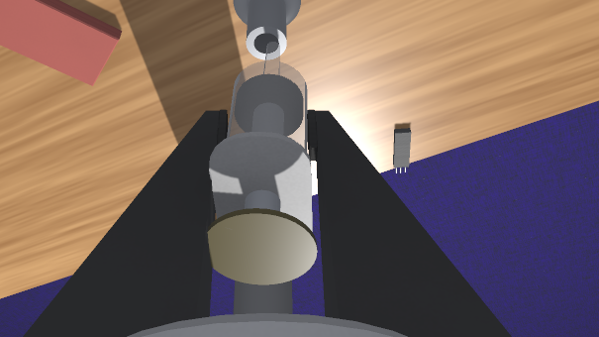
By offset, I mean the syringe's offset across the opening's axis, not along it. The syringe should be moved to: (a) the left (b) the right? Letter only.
a

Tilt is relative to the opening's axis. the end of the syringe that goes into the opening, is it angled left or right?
right
